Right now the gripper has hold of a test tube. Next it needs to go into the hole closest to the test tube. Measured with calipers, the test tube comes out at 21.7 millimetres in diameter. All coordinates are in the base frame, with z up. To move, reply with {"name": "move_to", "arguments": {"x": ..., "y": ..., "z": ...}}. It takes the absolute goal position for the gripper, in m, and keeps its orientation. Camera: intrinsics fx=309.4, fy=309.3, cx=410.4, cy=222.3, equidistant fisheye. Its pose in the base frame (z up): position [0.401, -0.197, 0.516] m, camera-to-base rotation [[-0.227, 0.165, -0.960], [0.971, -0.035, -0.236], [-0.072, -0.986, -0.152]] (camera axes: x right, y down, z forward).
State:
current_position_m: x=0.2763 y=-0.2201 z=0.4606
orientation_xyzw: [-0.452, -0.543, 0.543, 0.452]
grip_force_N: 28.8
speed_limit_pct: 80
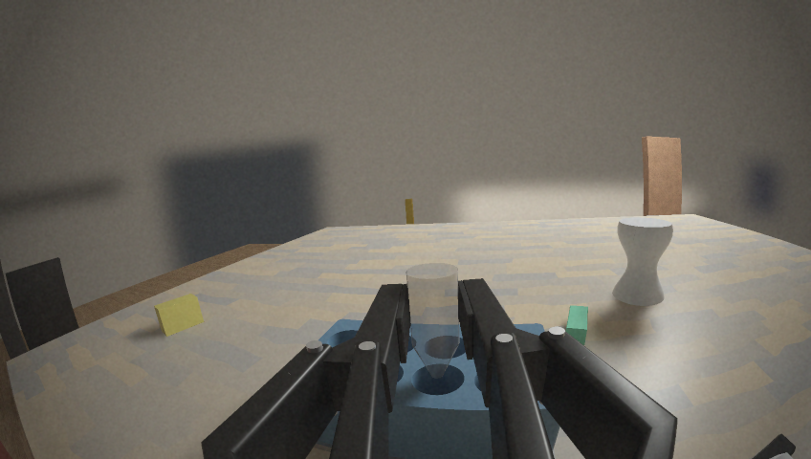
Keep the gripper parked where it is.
{"name": "move_to", "arguments": {"x": 0.2763, "y": -0.2201, "z": 0.4606}}
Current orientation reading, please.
[-0.452, -0.543, 0.543, 0.452]
